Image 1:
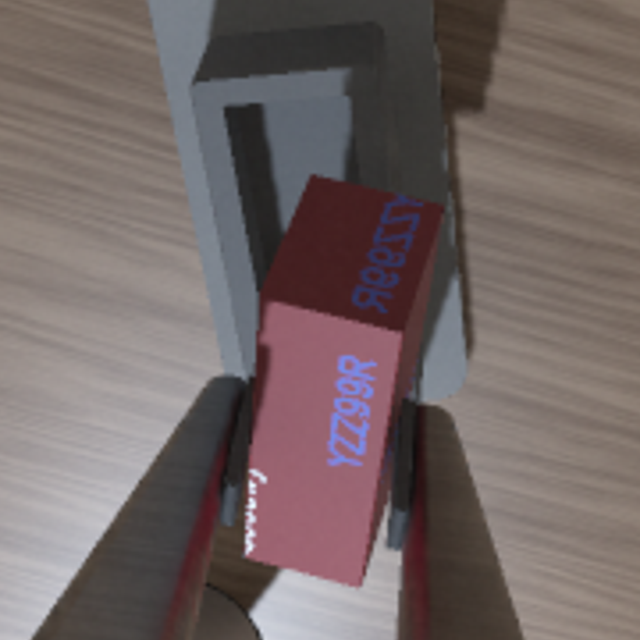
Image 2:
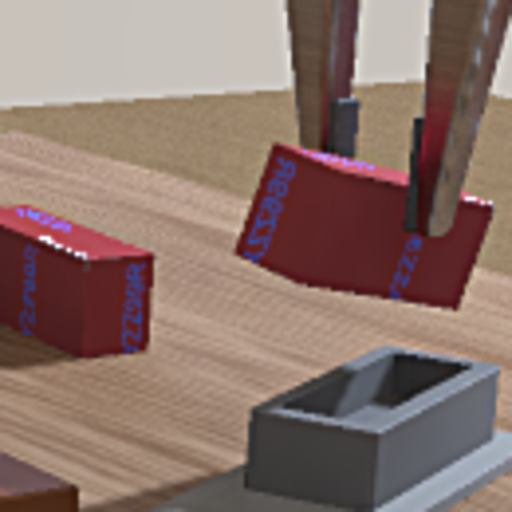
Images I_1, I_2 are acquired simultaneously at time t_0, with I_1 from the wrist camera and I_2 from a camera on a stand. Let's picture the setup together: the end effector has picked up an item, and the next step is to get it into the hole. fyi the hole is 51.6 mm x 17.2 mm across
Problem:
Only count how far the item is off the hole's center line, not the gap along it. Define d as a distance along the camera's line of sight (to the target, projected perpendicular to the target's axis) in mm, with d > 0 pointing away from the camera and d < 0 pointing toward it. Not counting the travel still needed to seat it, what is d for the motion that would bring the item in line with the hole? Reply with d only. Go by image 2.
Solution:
-3
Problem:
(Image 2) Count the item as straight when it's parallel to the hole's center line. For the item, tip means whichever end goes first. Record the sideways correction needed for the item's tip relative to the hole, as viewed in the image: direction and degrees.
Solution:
Right, 15°
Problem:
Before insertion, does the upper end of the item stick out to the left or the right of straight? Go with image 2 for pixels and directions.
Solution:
right
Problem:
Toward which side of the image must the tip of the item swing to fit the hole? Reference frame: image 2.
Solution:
Right
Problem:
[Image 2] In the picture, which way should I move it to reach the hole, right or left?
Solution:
right
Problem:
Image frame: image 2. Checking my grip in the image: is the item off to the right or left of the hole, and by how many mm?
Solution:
Left, 7 mm
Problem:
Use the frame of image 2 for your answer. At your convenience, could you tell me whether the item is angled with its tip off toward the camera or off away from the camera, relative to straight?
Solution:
Toward
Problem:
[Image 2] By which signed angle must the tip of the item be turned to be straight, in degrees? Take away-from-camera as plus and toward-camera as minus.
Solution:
+5°
